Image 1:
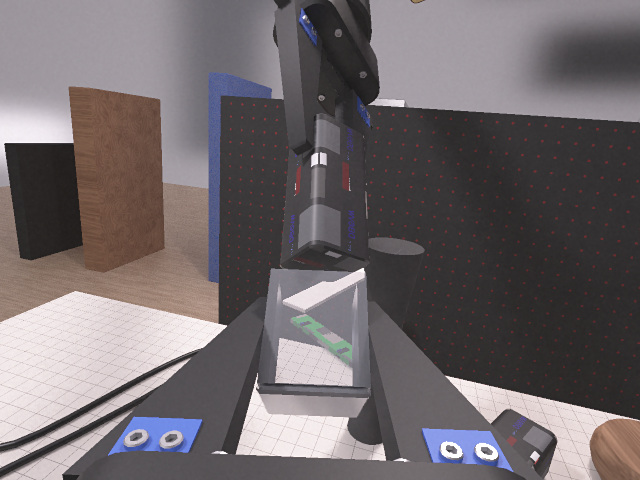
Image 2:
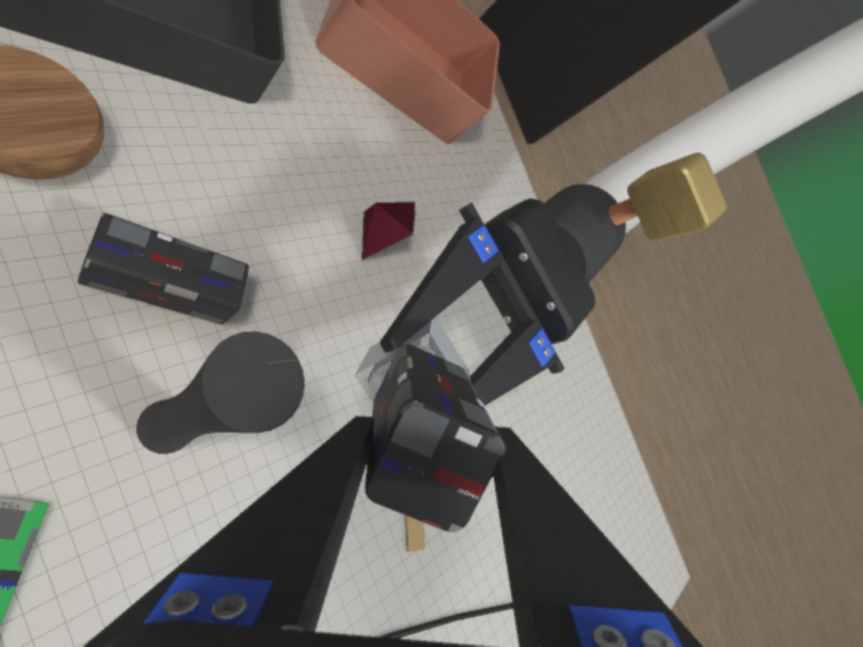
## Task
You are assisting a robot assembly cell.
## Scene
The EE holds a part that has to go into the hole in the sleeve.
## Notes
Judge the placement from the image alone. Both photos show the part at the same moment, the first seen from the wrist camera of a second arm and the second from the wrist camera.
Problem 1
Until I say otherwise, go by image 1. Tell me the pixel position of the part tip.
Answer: [324, 266]

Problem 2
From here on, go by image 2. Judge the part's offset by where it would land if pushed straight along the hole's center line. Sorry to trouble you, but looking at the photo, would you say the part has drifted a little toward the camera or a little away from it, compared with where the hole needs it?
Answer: toward

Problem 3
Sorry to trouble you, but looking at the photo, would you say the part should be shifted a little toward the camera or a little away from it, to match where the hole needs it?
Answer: away

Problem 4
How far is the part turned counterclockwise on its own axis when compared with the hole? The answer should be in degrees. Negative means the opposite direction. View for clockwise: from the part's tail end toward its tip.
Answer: 34

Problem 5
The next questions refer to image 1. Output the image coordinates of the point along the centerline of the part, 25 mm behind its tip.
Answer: [324, 221]

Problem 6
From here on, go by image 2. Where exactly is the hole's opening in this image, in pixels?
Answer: [414, 390]

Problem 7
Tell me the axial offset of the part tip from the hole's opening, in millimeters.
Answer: 11.1

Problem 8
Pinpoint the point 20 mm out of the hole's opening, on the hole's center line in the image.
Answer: [411, 406]

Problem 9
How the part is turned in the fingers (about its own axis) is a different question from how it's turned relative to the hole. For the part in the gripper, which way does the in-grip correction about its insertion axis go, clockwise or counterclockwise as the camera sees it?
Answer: counterclockwise

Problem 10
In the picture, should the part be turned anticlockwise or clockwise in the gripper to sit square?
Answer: anticlockwise

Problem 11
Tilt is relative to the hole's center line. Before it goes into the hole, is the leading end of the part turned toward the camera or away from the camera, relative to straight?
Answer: away

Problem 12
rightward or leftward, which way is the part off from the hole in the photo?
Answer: rightward

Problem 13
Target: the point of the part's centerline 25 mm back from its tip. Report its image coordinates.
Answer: [423, 407]

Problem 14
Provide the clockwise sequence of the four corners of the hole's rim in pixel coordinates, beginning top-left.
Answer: [362, 377], [427, 340], [465, 403], [402, 437]

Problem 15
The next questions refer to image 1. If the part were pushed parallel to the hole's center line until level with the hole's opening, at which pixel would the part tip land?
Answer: [323, 287]

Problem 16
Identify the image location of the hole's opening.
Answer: [317, 292]

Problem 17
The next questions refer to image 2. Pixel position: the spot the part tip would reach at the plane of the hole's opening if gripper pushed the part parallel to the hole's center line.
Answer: [421, 380]

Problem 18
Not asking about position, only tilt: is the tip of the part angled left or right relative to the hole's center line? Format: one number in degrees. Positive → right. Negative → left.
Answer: -6

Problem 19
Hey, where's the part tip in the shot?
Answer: [420, 388]

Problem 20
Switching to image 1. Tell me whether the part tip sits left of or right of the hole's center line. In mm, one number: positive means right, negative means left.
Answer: 2.6

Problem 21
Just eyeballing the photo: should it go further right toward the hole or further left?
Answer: It should go further left.
